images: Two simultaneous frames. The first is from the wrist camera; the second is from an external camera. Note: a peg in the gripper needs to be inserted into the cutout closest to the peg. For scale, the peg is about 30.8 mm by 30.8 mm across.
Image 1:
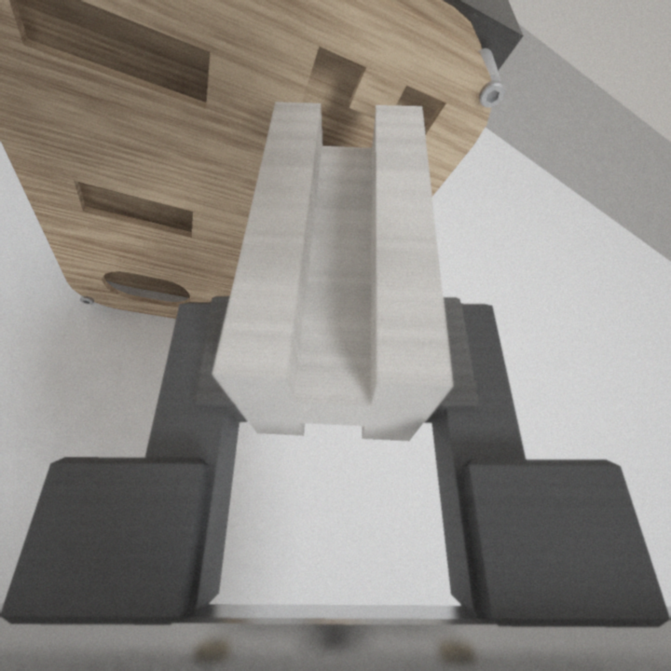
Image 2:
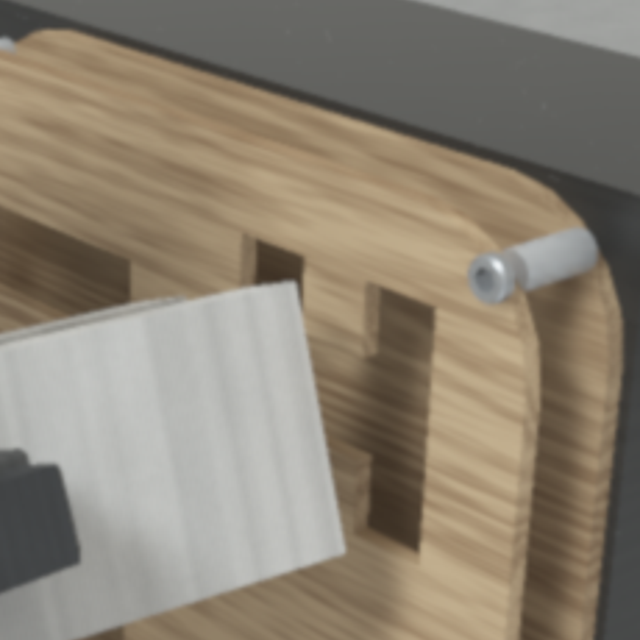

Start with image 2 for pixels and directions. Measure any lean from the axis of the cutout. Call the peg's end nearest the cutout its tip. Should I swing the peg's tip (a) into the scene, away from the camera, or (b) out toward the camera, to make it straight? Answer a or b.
a
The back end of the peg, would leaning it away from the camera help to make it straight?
No
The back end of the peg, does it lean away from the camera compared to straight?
Yes
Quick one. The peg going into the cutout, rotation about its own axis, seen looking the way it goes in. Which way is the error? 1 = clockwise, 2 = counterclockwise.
2
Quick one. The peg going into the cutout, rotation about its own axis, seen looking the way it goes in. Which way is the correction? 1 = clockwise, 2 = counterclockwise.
1
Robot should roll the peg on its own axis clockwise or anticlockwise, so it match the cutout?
clockwise
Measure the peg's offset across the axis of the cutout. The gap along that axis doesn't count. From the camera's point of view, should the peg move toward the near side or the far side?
Toward the near side.
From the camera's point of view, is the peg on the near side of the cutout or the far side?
The far side.
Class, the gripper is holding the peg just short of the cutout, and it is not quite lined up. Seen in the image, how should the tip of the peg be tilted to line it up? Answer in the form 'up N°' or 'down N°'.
up 3°
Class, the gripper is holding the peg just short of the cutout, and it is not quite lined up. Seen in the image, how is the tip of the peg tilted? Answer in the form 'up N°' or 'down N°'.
down 3°
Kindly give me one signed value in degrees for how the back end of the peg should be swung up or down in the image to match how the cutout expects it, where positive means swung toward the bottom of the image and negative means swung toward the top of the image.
+3°
